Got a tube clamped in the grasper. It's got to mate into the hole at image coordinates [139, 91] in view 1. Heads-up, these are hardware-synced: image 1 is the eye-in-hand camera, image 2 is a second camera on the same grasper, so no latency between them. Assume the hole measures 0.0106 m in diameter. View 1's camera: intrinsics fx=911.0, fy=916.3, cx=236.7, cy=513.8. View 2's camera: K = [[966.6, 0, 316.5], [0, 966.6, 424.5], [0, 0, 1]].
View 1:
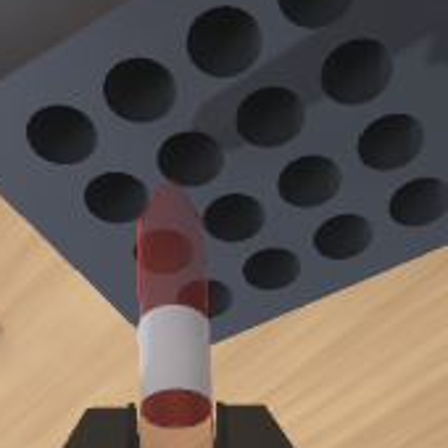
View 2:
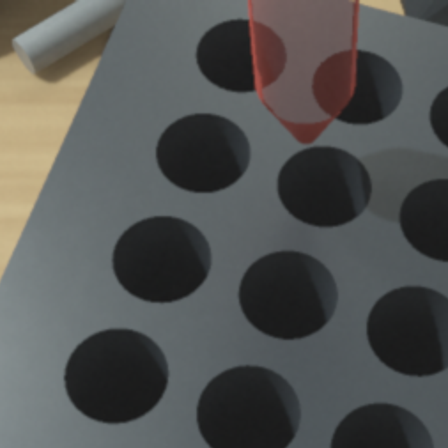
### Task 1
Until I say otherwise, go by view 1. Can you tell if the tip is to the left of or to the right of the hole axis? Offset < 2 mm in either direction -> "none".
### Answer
Right
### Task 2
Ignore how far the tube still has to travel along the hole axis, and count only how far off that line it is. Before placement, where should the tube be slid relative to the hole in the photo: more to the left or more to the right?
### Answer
It should be slid more to the left.
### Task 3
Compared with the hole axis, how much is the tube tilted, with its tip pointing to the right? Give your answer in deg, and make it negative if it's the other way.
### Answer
1.0
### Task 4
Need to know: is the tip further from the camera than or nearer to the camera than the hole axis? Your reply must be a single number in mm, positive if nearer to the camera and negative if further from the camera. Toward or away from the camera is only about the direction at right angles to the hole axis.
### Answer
-11.9
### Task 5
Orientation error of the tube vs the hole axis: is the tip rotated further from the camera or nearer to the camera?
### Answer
Nearer
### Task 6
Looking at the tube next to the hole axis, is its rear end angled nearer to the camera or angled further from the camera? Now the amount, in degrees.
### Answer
3.1° further
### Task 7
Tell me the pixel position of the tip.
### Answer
x=170, y=185
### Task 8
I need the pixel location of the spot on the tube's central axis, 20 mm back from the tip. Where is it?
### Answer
x=172, y=288
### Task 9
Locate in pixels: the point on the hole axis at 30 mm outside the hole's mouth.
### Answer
x=144, y=243
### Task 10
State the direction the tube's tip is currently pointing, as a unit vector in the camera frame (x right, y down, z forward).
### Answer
[-0.05, -0.90, 0.44]
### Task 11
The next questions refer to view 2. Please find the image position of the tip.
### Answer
x=306, y=134
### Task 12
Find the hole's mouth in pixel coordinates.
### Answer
x=357, y=86
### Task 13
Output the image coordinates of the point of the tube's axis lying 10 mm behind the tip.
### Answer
x=305, y=72
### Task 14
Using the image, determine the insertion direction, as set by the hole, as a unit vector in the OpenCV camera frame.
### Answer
[-0.05, 0.33, 0.94]
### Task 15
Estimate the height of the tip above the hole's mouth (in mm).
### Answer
5.6
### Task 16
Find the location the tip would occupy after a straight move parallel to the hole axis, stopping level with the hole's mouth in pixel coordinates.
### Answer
x=304, y=165
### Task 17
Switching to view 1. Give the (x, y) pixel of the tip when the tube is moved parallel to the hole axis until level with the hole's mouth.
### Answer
x=168, y=159
